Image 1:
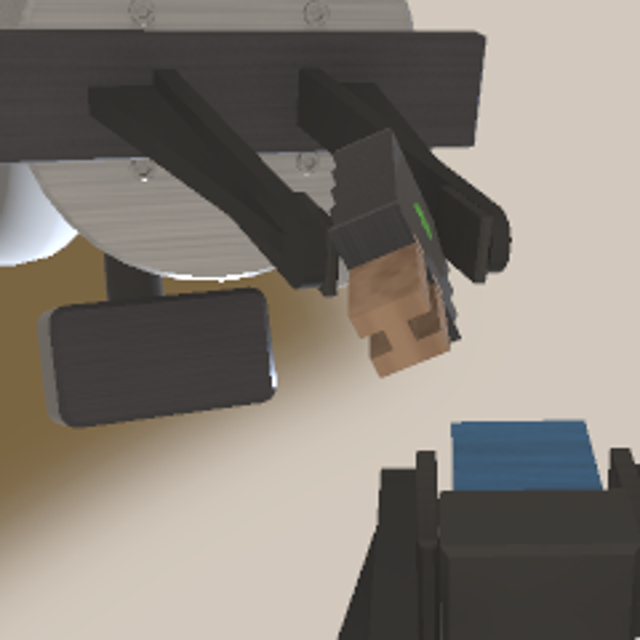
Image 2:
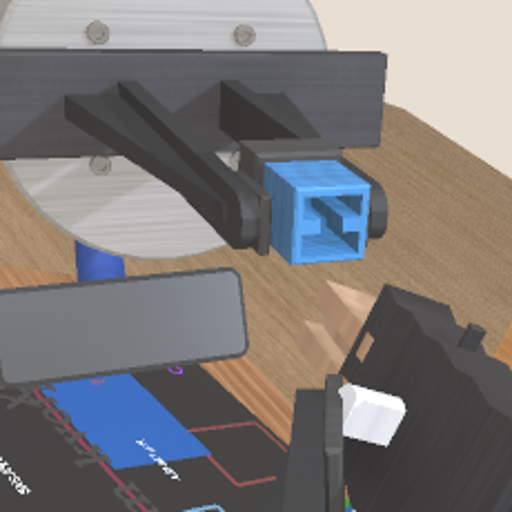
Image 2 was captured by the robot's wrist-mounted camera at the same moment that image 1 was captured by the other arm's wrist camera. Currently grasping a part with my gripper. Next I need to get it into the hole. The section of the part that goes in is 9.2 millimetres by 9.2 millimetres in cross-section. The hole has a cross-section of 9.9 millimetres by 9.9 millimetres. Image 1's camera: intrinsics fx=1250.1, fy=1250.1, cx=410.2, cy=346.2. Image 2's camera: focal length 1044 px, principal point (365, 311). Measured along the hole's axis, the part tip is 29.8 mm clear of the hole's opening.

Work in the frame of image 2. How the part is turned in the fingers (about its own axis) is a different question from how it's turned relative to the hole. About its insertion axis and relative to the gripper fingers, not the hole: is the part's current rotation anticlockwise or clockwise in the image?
clockwise
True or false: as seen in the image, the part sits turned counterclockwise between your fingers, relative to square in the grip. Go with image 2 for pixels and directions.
False
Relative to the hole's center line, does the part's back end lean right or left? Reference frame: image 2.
left
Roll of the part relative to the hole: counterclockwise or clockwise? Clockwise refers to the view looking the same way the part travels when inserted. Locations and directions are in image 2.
clockwise
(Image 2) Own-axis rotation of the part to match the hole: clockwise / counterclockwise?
counterclockwise
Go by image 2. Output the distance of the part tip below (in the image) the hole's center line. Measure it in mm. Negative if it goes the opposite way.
1
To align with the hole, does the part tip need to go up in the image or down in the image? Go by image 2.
up
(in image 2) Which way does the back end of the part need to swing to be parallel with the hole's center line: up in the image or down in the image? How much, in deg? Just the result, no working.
up, 3°
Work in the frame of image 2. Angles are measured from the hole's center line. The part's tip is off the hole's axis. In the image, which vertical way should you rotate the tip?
Down
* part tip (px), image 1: (400, 335)
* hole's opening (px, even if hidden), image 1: (516, 476)
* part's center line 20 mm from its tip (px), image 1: (395, 266)
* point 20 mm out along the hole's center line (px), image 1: (503, 384)
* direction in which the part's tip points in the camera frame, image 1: [0.04, 0.46, -0.89]
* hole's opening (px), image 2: (331, 225)
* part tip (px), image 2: (337, 318)
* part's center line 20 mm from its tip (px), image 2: (398, 396)
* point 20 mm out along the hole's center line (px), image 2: (386, 271)
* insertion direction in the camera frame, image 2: [-0.41, -0.39, 0.82]
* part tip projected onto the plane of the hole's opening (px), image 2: (261, 241)
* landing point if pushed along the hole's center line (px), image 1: (397, 462)
